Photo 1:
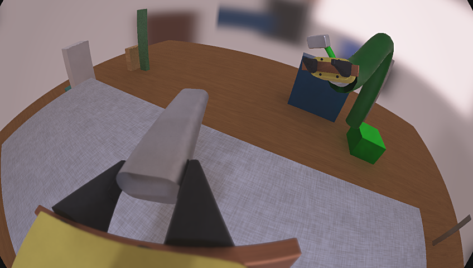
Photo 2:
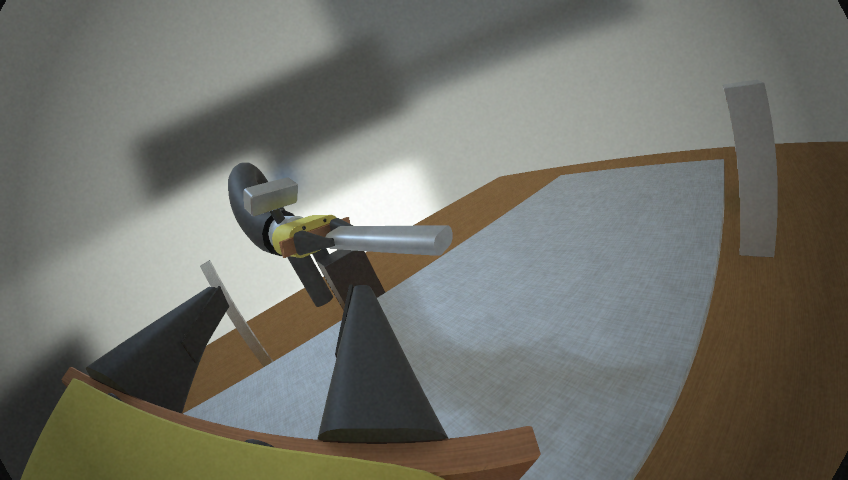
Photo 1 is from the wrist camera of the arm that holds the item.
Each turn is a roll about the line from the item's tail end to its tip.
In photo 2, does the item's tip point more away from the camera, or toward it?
Toward
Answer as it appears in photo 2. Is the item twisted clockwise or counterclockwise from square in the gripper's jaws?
Counterclockwise
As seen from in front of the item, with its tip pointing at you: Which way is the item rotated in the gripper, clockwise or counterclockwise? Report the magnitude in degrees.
Counterclockwise, 9 degrees
